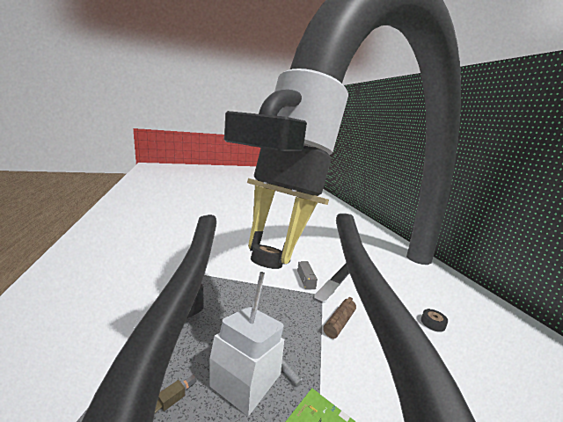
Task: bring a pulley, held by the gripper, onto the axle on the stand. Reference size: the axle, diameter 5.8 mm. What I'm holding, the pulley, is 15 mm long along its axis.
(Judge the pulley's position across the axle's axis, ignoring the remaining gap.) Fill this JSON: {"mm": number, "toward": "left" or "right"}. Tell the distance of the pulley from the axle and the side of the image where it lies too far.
{"mm": 2, "toward": "right"}
